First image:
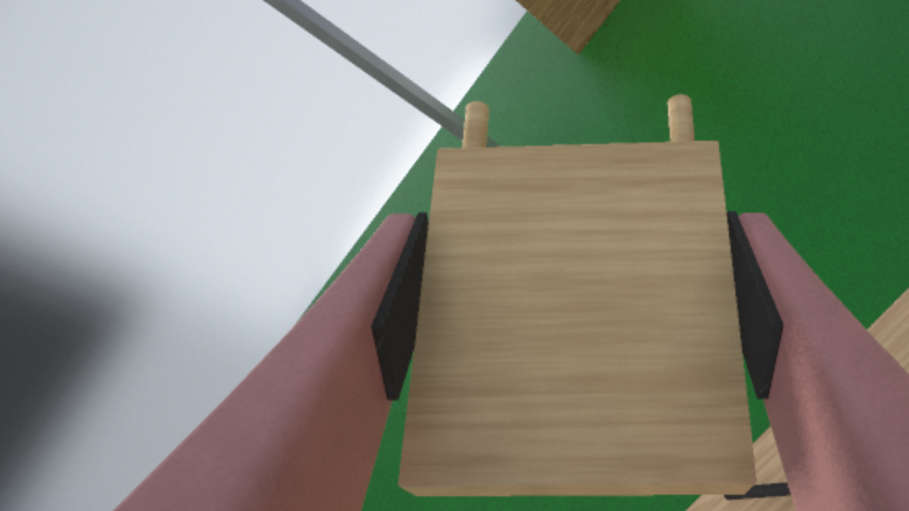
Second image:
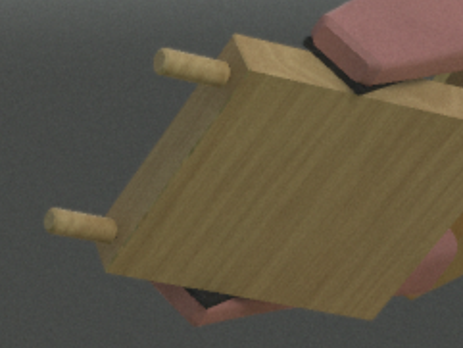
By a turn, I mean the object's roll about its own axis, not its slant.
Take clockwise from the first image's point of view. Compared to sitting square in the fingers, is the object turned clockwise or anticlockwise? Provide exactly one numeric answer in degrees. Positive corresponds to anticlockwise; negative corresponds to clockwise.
3
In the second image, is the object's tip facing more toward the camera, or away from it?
Toward
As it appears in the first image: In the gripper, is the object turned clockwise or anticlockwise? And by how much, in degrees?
3 degrees anticlockwise
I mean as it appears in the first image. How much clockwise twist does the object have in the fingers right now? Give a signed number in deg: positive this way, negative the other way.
-3
